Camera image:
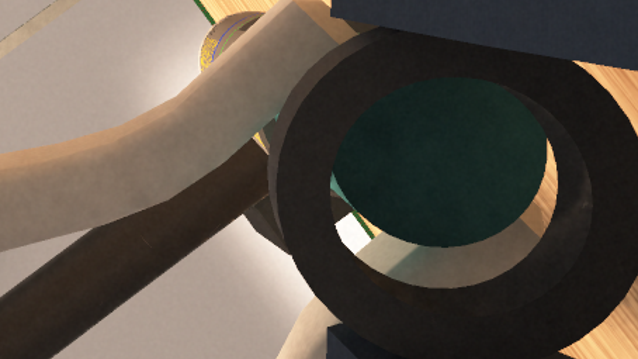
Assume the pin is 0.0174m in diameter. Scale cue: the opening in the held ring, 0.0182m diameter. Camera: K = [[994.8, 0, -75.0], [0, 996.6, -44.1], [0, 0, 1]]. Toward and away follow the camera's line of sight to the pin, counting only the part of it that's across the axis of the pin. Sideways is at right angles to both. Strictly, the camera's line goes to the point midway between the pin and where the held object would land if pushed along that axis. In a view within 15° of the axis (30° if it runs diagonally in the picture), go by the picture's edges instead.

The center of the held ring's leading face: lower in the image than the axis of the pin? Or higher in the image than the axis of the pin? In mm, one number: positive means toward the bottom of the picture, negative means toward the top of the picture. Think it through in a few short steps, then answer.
Leading end at (434,177), pin at (434,144)
Gap along the axis ≈ 3.6 mm
Pushed straight on, it lands at (421,170)
Its miss has a component of 29.8 px toward the bottom of the picture
Scale that way ≈ 11.72 px/mm
Offset = 29.8 / 11.72 = 2.5 mm
Answer: 2.5
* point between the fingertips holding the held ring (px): (397,167)
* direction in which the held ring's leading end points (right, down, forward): [0.22, -0.01, 0.97]
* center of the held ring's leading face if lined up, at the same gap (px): (447,149)
